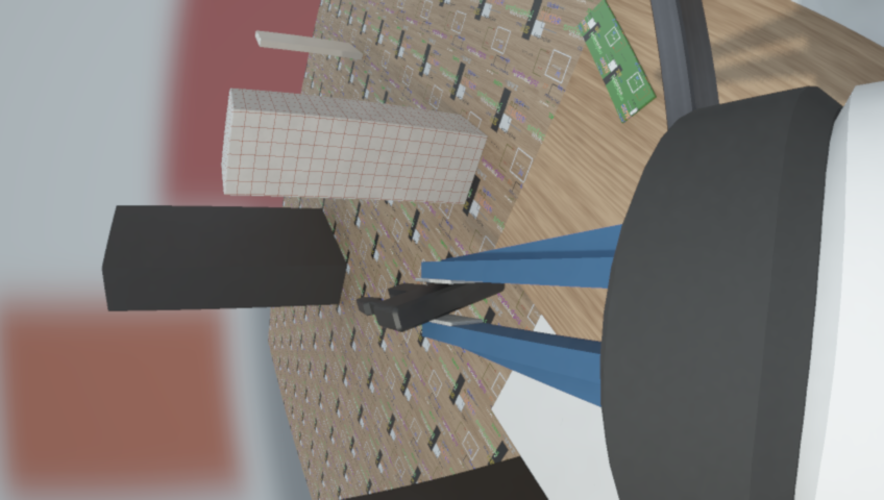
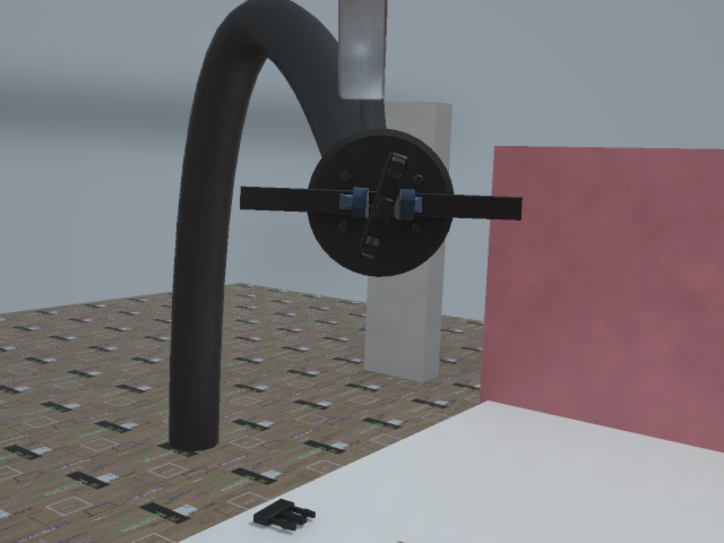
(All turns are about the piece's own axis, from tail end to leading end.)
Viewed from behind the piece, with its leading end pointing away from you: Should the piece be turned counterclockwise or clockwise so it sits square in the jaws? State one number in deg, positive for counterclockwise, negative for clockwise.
-15

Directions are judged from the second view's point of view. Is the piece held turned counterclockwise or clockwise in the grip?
clockwise

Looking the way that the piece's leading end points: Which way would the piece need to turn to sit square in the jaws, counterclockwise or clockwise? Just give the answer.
clockwise

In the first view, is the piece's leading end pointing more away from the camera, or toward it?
away
